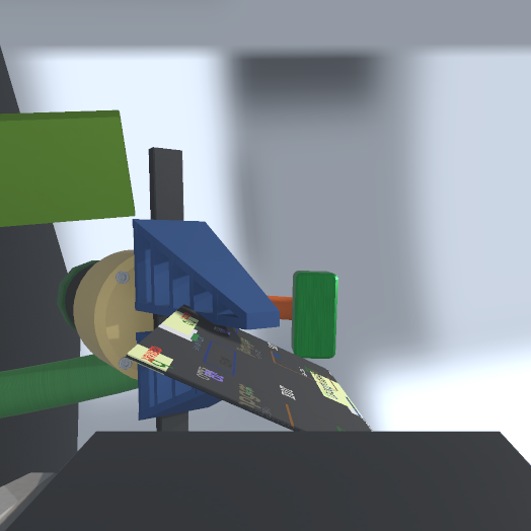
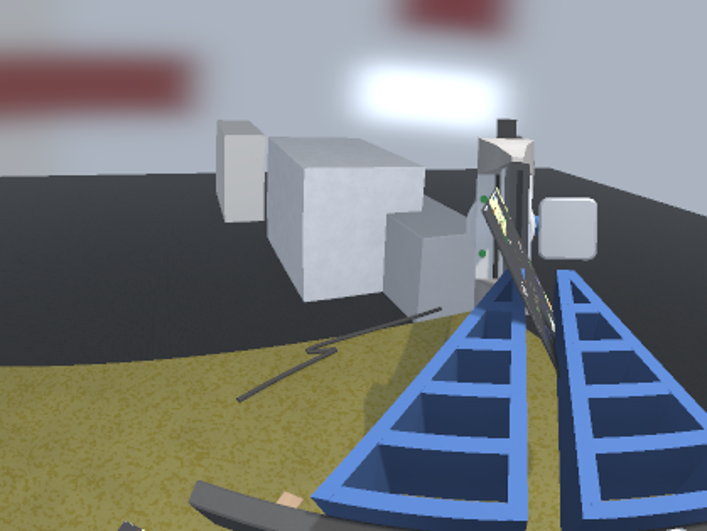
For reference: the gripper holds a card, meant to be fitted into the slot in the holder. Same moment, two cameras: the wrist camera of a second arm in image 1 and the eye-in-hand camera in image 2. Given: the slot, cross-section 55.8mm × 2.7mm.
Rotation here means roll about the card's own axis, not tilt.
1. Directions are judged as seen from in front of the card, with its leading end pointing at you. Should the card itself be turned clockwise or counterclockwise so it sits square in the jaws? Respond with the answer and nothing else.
counterclockwise

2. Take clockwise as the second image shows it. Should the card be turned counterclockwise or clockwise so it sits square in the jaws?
clockwise

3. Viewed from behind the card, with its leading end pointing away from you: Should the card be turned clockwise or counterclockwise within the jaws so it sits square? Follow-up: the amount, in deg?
clockwise, 26°

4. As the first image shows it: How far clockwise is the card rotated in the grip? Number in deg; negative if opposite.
26
